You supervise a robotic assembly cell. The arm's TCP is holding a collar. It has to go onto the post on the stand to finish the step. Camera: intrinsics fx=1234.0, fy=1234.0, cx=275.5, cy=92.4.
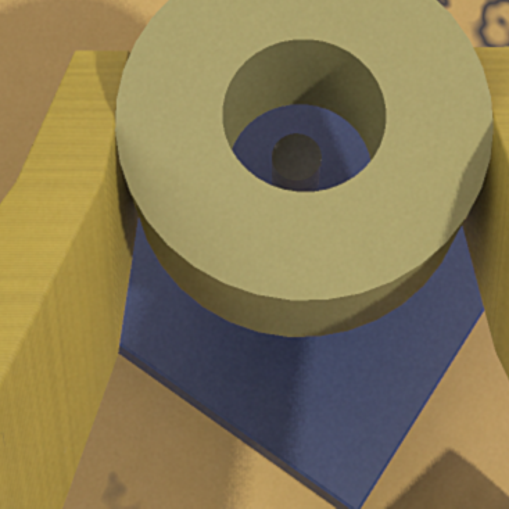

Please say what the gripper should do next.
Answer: It's lined up and straight, so push it straight on.
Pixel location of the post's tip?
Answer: (296, 156)
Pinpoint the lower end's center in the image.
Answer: (299, 171)
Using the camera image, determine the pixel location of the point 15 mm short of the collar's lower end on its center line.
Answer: (303, 126)
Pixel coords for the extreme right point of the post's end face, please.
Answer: (321, 158)
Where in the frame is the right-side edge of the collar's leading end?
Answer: (465, 182)
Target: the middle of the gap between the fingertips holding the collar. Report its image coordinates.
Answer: (298, 130)
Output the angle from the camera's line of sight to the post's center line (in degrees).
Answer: 19 degrees
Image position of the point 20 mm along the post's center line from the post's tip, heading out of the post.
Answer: (300, 93)
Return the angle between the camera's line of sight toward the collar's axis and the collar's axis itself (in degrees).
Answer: 19 degrees
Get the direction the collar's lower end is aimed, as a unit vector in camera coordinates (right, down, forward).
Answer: [-0.01, 0.38, 0.93]
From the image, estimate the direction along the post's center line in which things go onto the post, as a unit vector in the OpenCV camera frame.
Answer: [0.00, 0.38, 0.92]
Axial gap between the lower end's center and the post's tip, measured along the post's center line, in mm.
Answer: 2 mm
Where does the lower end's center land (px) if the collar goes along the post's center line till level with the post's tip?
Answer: (299, 175)
